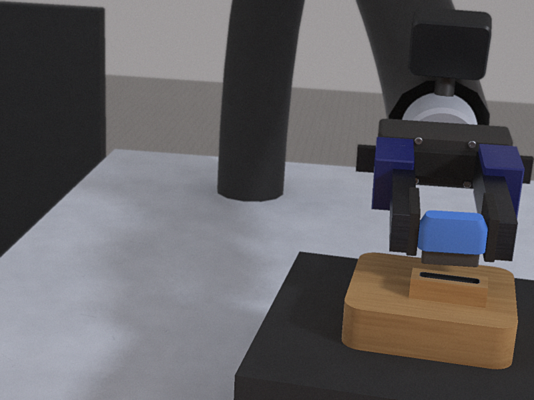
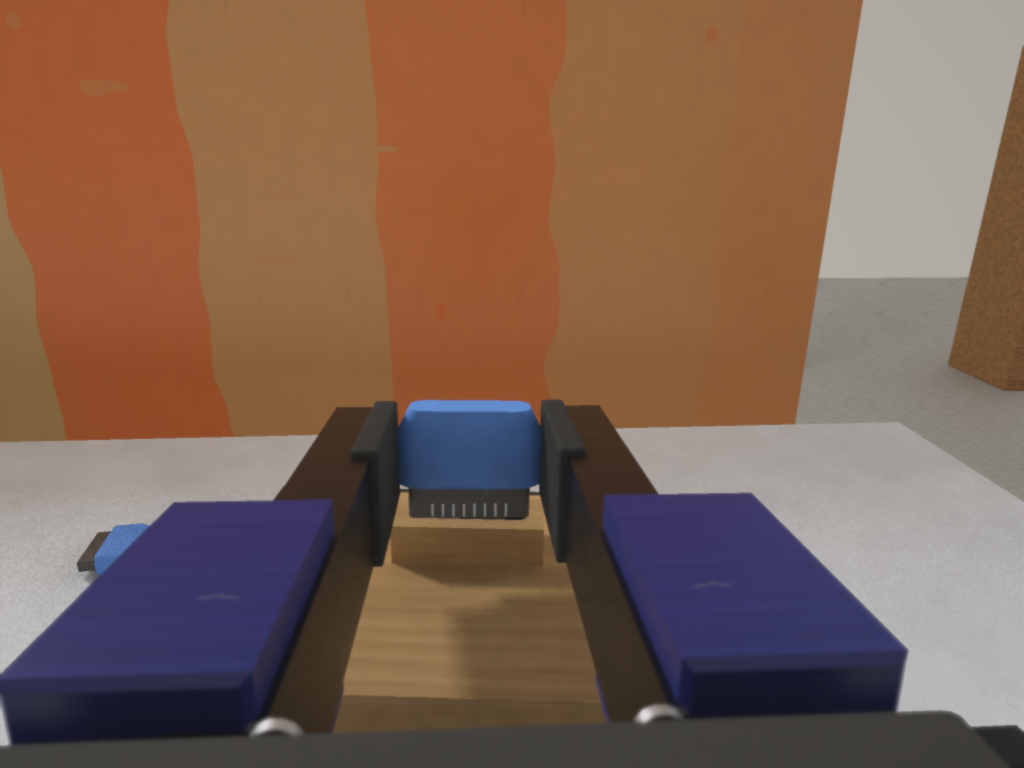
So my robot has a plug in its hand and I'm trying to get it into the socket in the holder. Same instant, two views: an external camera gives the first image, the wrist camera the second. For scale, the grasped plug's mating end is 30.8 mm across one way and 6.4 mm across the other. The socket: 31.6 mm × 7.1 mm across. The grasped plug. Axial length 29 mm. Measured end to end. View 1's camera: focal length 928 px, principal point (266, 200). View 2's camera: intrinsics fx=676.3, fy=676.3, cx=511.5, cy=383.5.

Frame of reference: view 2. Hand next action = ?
Tilt the plug's upper end 5.9° nearer to the camera, pivoting on its bottom. Turn it 5.2° clockwise, as seen from its upper end. Shift the plug 8.9 mm further from the camera. Then guide it straight in.
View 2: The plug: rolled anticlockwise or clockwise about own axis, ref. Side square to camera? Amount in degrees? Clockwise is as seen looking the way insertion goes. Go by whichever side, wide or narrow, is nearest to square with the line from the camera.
Anticlockwise, 0.4°
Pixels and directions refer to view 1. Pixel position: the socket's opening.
(449, 277)
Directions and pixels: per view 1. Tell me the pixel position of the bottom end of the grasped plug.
(449, 263)
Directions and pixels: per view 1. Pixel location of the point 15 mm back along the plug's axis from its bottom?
(451, 238)
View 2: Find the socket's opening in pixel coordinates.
(469, 512)
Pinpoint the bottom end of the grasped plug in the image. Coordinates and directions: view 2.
(469, 513)
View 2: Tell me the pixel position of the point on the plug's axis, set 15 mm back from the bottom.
(469, 458)
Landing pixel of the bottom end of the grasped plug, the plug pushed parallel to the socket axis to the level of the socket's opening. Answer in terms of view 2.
(469, 529)
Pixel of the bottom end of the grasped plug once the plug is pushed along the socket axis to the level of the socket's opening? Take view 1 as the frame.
(448, 271)
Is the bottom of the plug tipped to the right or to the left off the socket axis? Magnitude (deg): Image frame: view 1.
Right, 0.8°
